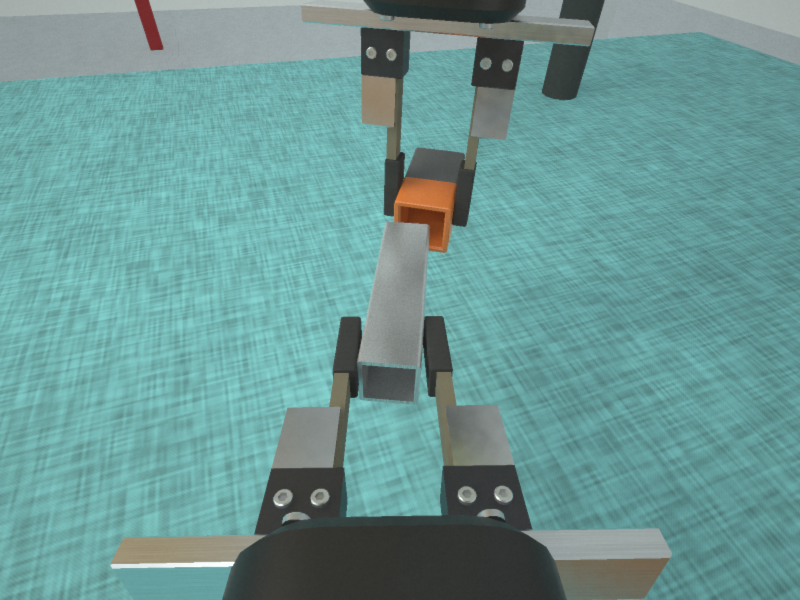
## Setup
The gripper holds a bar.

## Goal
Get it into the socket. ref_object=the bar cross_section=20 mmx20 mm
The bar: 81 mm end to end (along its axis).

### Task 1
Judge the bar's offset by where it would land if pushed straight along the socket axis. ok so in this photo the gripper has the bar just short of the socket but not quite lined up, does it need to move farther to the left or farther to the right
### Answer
farther to the right

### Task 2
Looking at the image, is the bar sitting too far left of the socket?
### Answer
Yes

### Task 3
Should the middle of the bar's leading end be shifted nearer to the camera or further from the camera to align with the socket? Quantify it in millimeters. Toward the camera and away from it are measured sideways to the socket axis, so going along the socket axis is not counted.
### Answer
1.6 mm nearer

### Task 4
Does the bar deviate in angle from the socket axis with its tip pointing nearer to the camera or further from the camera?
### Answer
Further

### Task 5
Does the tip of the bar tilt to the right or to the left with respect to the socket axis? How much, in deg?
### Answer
6 degrees left

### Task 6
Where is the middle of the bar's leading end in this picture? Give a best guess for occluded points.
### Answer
[406, 241]

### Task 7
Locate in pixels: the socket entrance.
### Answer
[421, 228]

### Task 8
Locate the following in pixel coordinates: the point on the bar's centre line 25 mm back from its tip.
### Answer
[402, 275]

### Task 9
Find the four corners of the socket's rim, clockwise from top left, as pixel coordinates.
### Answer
[400, 207], [445, 213], [441, 248], [399, 242]

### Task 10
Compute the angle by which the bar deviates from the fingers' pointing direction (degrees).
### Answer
10

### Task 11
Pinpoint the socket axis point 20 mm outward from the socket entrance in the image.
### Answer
[412, 256]

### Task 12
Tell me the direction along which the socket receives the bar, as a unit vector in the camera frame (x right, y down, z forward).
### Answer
[0.22, -0.72, 0.66]

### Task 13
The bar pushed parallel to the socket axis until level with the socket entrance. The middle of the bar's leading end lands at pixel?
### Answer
[411, 228]
